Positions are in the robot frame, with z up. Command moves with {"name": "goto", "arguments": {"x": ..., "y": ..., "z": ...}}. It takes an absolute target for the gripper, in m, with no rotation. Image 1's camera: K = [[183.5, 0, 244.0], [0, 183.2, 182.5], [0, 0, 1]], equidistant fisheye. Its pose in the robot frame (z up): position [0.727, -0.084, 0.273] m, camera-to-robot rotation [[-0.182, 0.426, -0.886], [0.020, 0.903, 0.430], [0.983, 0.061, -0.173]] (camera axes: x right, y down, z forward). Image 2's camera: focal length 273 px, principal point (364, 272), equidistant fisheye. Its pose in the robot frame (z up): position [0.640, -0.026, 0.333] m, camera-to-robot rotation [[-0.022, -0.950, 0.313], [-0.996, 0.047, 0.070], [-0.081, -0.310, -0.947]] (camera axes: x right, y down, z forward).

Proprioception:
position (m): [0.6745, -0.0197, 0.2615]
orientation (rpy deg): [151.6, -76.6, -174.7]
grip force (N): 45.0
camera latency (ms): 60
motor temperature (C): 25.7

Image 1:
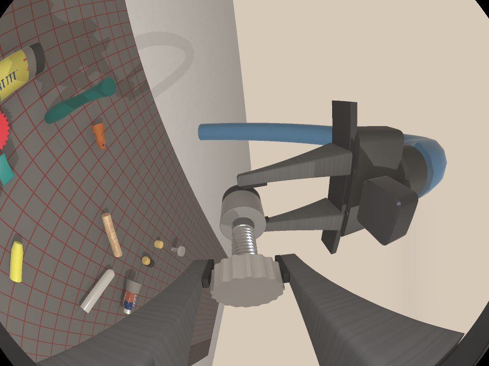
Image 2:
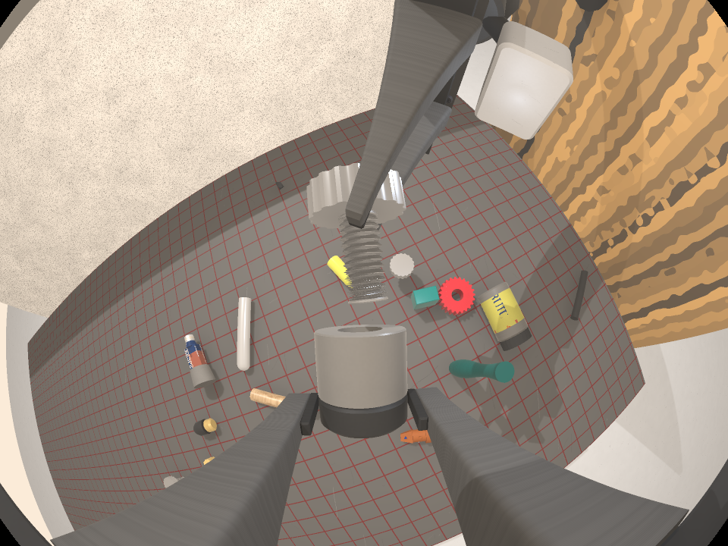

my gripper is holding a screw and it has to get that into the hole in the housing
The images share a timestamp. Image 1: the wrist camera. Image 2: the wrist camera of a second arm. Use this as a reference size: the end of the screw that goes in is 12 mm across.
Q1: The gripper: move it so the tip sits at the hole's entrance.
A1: {"name": "goto", "arguments": {"x": 0.6670, "y": -0.0171, "z": 0.2600}}
